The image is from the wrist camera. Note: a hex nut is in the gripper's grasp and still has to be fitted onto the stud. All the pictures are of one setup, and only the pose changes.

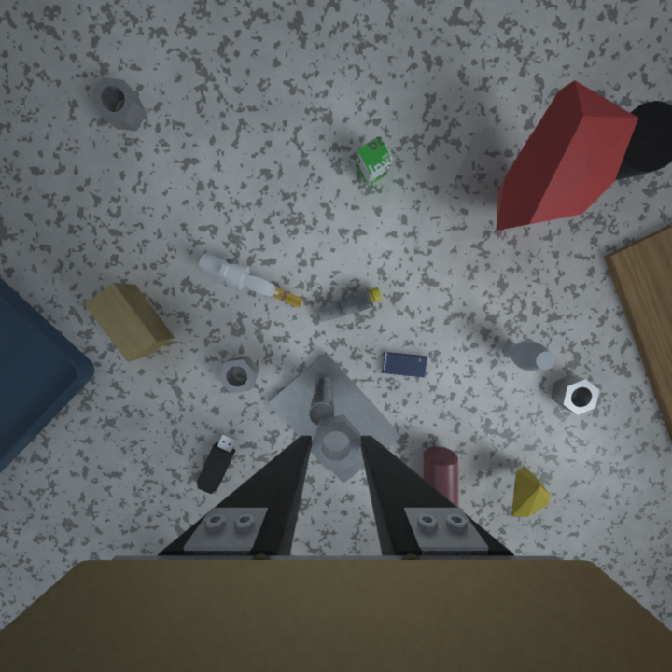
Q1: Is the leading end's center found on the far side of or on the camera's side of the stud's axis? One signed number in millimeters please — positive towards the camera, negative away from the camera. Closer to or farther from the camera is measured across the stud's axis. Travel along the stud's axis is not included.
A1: -12.4
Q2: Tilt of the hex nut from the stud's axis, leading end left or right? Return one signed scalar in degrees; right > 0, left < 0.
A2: 0
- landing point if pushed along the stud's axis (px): (336, 434)

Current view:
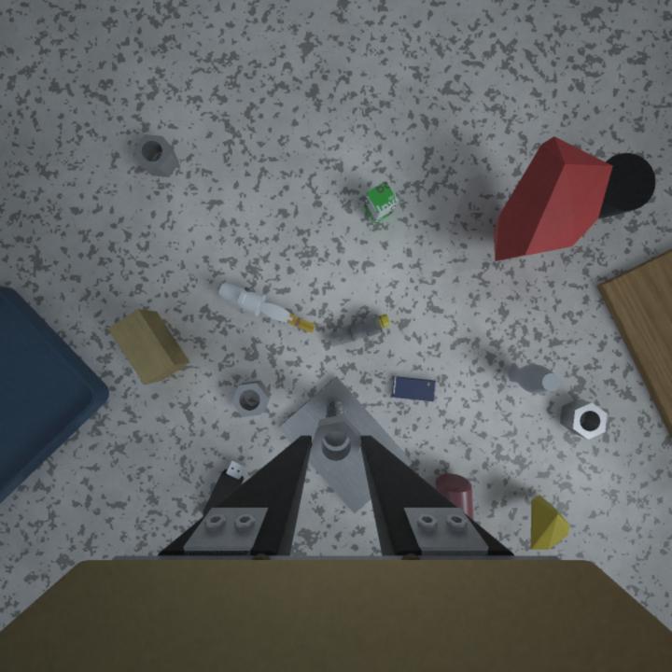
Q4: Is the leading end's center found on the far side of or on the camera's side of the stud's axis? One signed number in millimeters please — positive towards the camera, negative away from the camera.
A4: 0.0
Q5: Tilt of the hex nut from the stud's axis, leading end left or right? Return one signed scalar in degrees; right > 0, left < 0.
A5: 0
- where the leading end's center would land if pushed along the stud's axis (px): (336, 435)

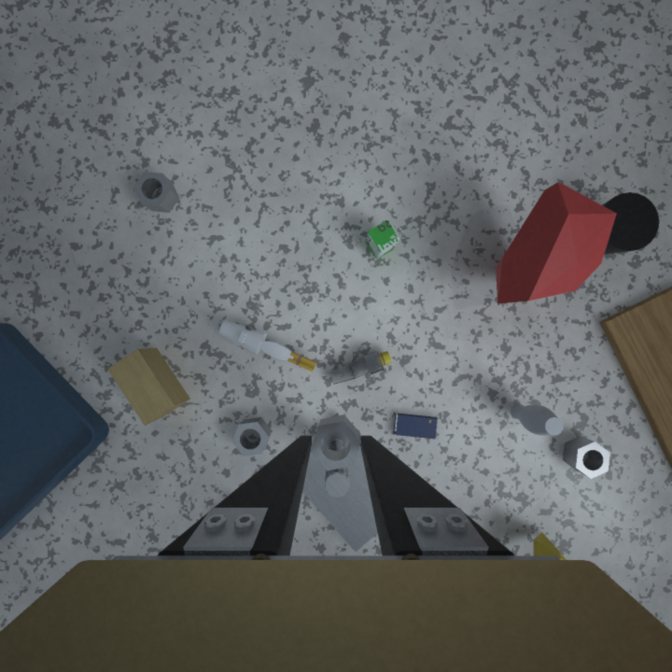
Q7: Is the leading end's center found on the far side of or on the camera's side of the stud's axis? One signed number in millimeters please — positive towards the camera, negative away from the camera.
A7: 30.6
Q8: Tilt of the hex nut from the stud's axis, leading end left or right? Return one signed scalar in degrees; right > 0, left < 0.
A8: 3
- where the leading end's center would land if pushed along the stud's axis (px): (336, 435)

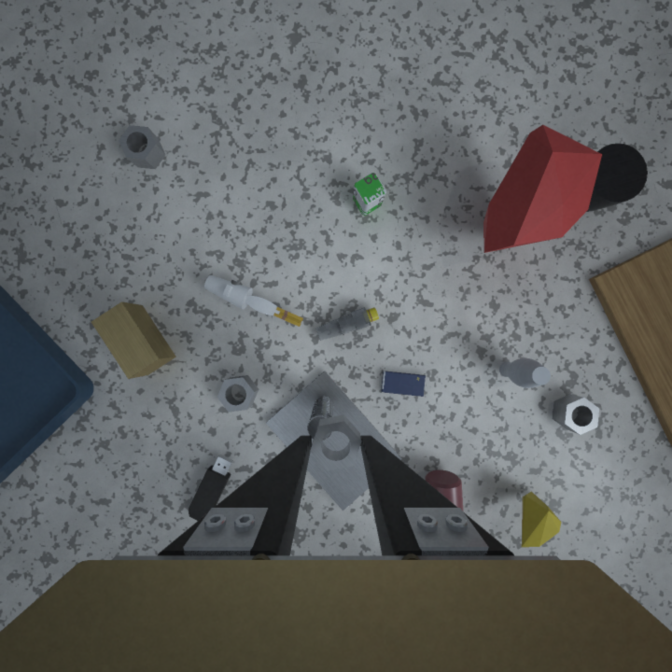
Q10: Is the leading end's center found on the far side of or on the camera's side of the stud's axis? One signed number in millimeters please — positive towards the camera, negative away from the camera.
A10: -4.4
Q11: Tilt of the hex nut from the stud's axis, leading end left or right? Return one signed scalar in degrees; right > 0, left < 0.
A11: 0
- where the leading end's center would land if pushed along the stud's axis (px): (336, 437)

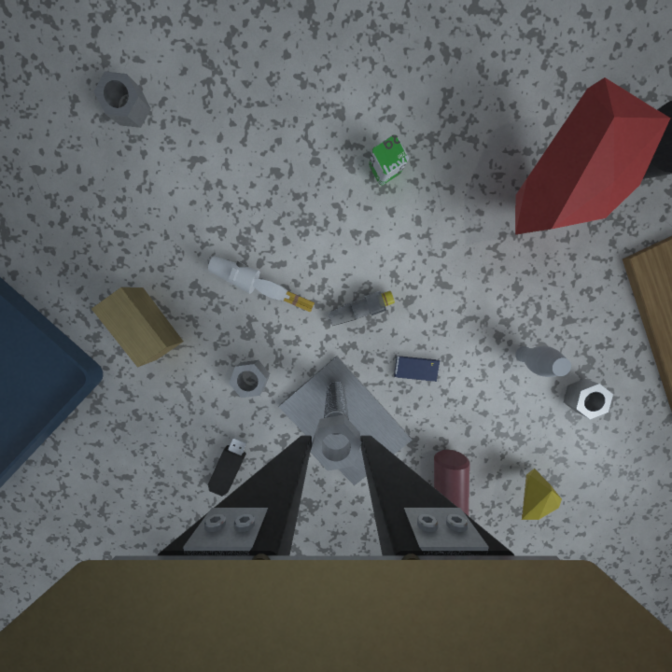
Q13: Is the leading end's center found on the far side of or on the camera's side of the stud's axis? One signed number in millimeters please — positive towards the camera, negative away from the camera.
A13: -7.7
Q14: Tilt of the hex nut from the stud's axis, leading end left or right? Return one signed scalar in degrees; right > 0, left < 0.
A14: 0
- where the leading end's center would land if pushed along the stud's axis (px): (336, 435)
